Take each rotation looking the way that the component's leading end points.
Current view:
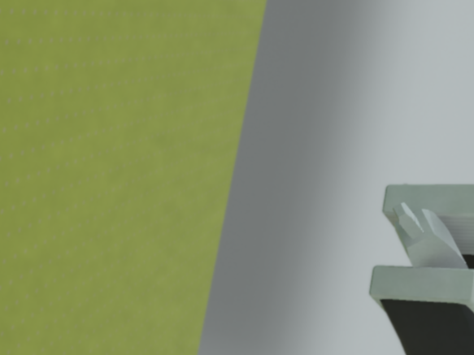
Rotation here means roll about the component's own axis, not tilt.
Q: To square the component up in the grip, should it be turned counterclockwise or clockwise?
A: Counterclockwise
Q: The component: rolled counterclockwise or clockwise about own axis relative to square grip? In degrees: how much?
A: 31° clockwise
